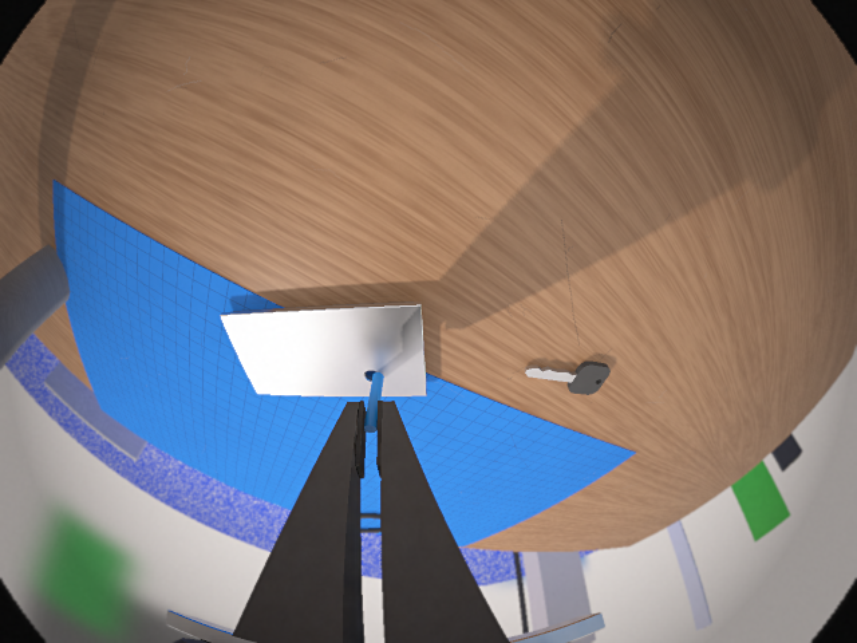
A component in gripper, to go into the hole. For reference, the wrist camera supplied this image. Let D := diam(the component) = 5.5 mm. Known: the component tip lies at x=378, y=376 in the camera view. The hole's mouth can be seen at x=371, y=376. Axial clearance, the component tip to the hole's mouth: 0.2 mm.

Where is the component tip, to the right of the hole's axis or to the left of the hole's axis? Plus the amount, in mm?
3.3 mm right
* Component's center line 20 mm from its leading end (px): x=373, y=408
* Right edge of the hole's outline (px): x=378, y=377
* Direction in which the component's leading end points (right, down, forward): [-0.01, -0.56, 0.83]
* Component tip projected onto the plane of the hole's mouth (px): x=378, y=376
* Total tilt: 0 degrees
